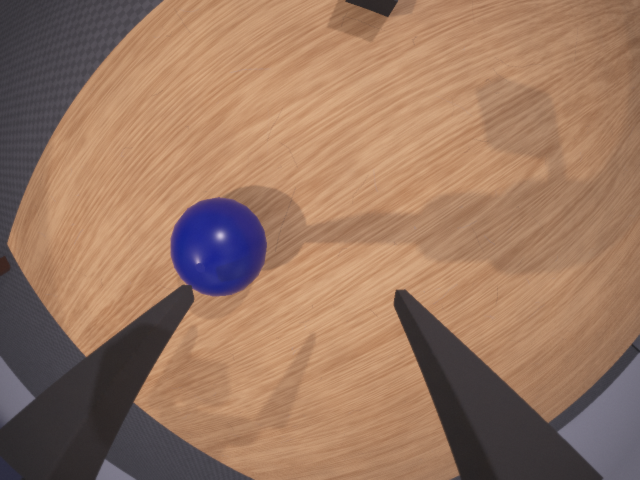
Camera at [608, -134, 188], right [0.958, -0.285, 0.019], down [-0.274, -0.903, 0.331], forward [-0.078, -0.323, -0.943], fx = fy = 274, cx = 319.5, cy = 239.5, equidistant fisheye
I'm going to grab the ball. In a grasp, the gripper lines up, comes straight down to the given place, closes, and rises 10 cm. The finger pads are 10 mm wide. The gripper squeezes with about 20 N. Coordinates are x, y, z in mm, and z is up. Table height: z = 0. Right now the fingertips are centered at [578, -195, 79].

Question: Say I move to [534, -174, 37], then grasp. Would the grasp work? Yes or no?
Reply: Yes

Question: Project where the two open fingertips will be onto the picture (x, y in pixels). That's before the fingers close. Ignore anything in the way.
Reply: [152, 247] and [296, 250]
